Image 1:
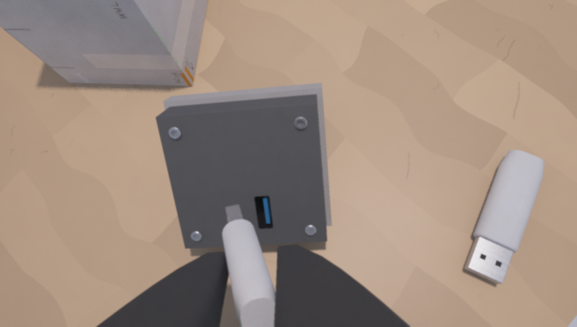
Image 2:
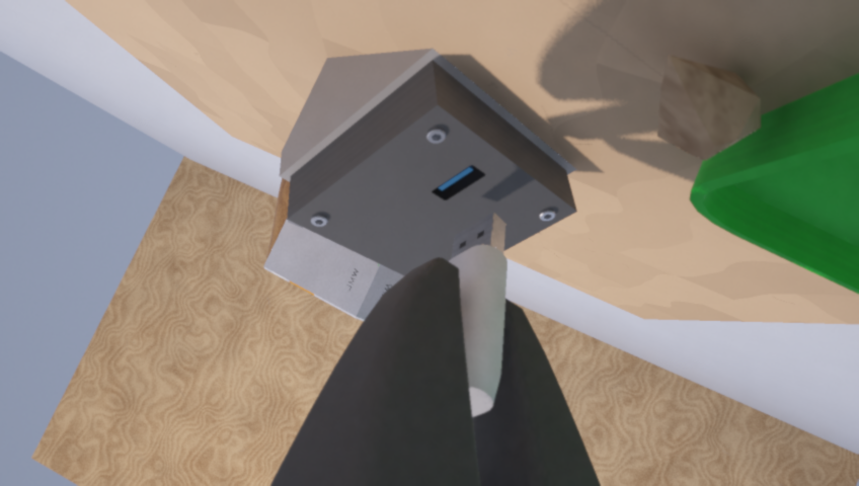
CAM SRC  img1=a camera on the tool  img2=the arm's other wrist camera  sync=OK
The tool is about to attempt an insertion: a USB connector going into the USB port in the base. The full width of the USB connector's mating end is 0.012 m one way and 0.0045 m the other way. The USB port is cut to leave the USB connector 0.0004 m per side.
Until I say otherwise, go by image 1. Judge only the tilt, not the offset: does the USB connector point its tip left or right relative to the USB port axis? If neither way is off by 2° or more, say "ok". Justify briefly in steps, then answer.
Tip at (234, 221)
30 mm back along its center line: (248, 275)
If it were straight, that would be at (213, 280)
The difference has a component of 32.1 px right
At about 3.84 px/mm, that's 32.1 / 3.84 = 8.4 mm
Its tail end leans asin(8.4 / 30) = 16° that way, so its tip points left
Final answer: Left
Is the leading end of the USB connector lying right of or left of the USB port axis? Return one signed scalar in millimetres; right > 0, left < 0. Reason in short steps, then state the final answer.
Tip at (234, 221), USB port at (263, 212)
Gap along the axis ≈ 8.1 mm
Pushed straight in, it lands at (239, 209)
Its miss has a component of 24.5 px left
Scale that way ≈ 2.89 px/mm
Offset = 24.5 / 2.89 = 8.5 mm
Final answer: -8.5
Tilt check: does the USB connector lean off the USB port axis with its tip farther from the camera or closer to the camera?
Farther
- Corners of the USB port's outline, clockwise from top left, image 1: (253, 196), (269, 195), (273, 228), (258, 229)
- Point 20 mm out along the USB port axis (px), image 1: (256, 245)
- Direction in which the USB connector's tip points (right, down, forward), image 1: [-0.24, -0.33, 0.91]
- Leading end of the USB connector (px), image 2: (480, 229)
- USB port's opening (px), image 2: (458, 183)
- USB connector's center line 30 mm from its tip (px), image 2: (468, 328)
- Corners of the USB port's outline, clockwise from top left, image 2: (430, 191), (472, 164), (486, 174), (445, 201)
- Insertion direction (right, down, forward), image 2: [-0.07, -0.82, 0.57]
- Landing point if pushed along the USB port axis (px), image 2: (476, 202)
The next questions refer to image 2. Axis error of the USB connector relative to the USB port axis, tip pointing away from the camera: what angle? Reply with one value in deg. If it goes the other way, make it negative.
14
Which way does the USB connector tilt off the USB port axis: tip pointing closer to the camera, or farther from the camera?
Farther
